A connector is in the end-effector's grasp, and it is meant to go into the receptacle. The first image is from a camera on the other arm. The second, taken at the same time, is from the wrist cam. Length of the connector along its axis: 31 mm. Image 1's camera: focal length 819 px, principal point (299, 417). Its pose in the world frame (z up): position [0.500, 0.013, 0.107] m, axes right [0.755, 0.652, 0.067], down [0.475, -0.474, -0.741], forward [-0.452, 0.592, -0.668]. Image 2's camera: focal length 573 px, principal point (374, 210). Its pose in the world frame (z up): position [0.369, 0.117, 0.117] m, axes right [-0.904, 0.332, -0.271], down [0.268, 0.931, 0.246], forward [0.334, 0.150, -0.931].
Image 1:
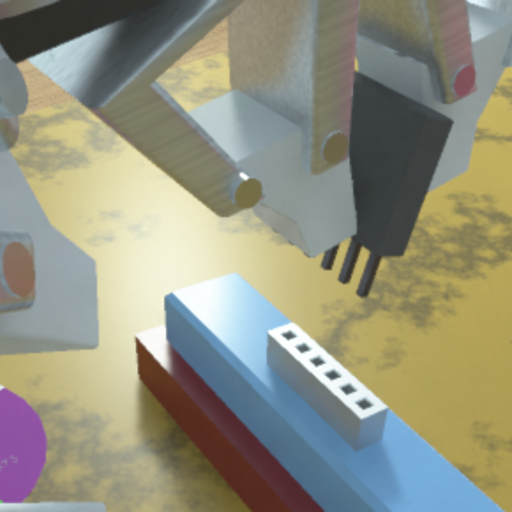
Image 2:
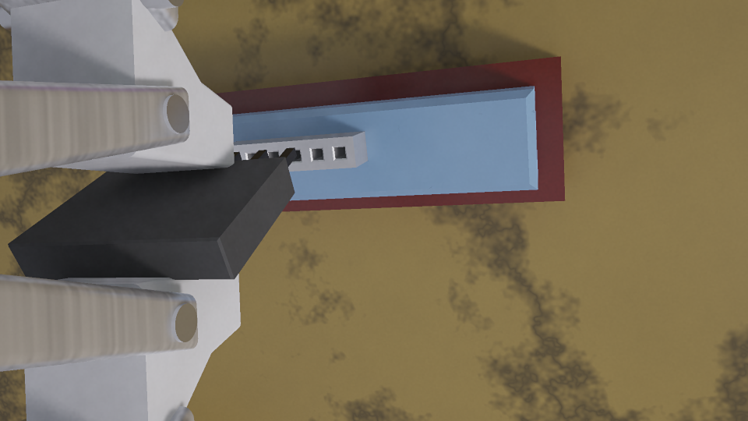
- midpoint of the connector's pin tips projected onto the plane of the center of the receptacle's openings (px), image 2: (284, 138)
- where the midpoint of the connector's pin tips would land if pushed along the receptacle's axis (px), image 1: (306, 371)

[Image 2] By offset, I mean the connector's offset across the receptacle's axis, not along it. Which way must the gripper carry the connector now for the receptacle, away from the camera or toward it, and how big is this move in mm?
Away from the camera, 1.7 mm.

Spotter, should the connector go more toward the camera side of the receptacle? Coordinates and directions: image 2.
No

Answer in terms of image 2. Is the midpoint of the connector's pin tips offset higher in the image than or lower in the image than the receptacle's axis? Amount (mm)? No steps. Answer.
3.7 mm higher

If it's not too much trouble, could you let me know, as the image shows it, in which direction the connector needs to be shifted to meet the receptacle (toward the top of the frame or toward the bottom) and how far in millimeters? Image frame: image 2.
Toward the bottom of the frame, 3.7 mm
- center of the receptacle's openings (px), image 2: (284, 156)

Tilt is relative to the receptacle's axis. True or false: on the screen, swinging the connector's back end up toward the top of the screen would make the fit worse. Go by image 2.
False

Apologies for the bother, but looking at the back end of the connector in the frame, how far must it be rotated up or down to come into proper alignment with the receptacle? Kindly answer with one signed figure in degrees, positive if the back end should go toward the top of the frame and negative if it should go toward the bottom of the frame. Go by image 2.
+16°
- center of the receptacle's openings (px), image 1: (325, 367)
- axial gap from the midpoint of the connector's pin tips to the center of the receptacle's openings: 25.3 mm
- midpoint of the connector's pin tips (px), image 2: (223, 157)
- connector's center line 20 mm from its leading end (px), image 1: (352, 152)
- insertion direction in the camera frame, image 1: [-0.07, 0.74, 0.67]
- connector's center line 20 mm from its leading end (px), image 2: (162, 216)
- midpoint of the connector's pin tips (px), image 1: (317, 261)
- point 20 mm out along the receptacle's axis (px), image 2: (238, 174)
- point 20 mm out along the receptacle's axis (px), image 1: (334, 283)
